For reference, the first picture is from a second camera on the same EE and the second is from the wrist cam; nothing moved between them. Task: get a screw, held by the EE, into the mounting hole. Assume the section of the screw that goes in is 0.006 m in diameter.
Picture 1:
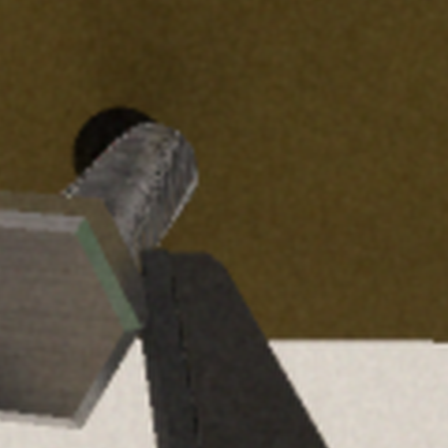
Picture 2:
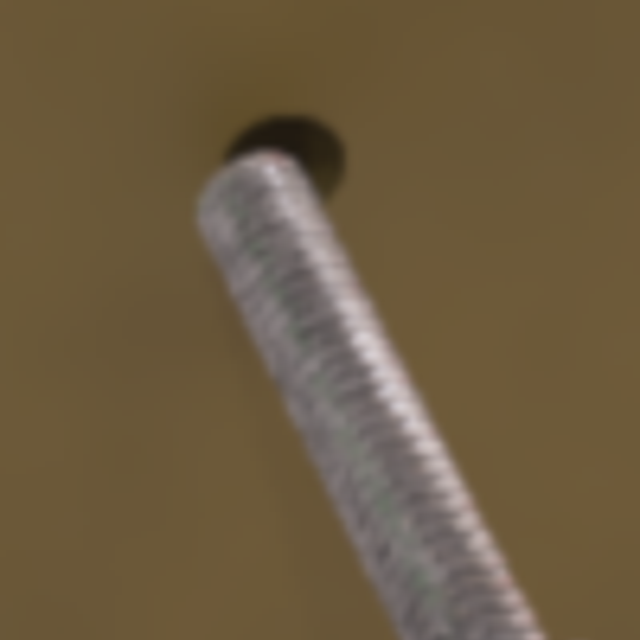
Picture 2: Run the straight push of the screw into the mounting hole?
Not yet. Swing the screw's tail end 14 degrees left and 11 degrees towards the camera, pivoting on its tip. Move the screw 2.0 mm right. Then guide it straight in.
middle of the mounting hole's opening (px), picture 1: (120, 155)
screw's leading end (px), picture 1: (155, 167)
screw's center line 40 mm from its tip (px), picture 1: (29, 312)
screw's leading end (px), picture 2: (248, 194)
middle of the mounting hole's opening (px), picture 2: (284, 166)
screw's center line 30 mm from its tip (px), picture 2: (462, 622)
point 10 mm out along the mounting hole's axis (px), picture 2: (300, 281)
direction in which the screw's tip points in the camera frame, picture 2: [-0.26, -0.77, 0.58]
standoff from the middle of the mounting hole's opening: 2.4 mm
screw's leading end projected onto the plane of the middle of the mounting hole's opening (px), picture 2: (244, 168)
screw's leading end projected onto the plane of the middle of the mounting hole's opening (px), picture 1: (151, 156)
